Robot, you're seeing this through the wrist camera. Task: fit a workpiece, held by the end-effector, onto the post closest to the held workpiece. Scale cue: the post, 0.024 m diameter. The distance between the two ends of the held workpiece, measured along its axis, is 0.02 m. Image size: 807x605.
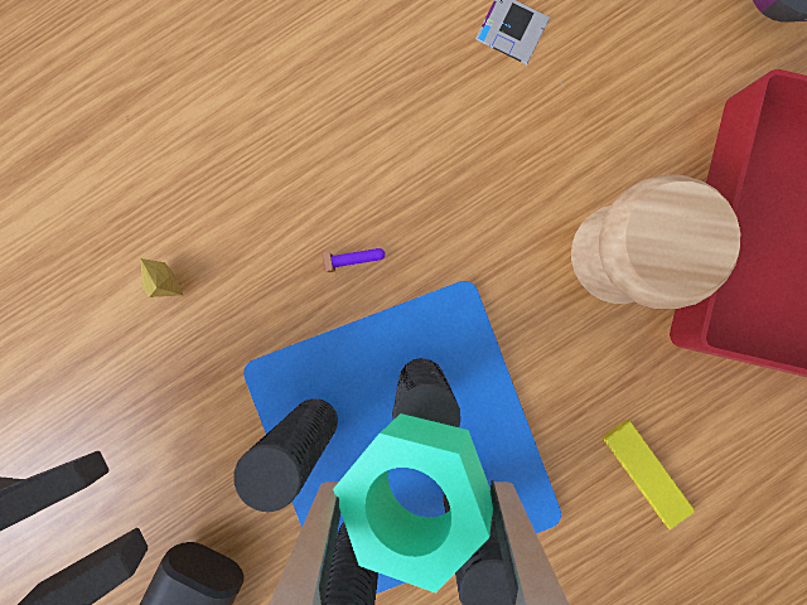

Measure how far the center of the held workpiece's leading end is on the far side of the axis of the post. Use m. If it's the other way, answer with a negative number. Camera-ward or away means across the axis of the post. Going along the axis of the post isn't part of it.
0.0170
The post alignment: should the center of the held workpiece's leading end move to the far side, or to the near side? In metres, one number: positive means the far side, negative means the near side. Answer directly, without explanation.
-0.0170
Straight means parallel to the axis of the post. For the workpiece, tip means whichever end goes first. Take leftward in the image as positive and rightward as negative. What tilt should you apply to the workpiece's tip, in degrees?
15°
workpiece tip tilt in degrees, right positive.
15
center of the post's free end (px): (427, 418)
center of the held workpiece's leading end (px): (424, 479)
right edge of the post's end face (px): (458, 415)
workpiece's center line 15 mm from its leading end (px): (412, 502)
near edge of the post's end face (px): (423, 387)
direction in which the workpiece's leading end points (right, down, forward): [0.26, -0.02, 0.97]
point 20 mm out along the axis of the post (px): (429, 438)
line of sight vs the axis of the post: 16 deg
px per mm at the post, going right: 2.9
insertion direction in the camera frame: [0.00, -0.01, 1.00]
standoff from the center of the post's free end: 0.0080 m
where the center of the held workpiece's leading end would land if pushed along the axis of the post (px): (423, 469)
